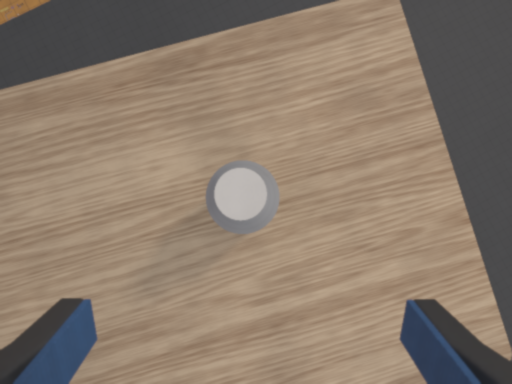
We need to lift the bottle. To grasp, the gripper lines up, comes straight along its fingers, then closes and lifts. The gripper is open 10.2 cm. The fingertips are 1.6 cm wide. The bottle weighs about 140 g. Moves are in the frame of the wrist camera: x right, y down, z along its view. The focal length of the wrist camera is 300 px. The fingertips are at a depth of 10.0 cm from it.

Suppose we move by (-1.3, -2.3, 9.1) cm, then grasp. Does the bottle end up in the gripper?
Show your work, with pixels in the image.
Open fingertips: (151, 222) and (312, 223)
Their height above the table: 9.9 cm
Way in: clear.
The fingers overlap it by 1.3 cm from their tips.
They meet a corner or a slope.
That's too steep for friction to hold.
Answer: No.
